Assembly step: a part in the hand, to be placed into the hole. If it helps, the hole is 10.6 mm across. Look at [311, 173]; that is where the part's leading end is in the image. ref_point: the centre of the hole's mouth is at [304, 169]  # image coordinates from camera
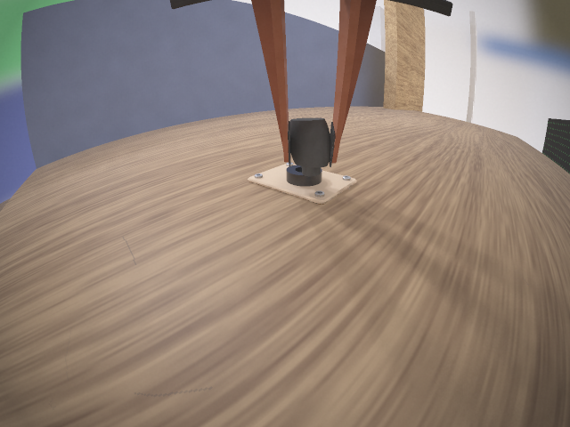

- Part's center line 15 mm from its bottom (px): [309, 146]
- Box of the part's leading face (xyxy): [302, 170, 320, 176]
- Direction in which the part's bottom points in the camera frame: [0.11, 0.88, 0.47]

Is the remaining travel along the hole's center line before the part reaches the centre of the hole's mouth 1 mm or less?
Yes
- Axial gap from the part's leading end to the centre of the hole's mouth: 0.9 mm
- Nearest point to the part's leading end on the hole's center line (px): [304, 168]
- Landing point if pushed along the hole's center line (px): [311, 175]

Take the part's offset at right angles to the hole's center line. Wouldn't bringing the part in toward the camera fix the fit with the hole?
No

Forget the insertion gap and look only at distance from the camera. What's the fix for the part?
Move it away from the camera.

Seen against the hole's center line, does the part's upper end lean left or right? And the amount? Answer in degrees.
Left, 5°

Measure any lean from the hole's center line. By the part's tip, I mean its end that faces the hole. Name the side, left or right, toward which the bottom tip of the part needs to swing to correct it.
left

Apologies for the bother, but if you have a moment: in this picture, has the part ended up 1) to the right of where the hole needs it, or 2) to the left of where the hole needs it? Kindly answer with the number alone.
1
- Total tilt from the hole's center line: 5°
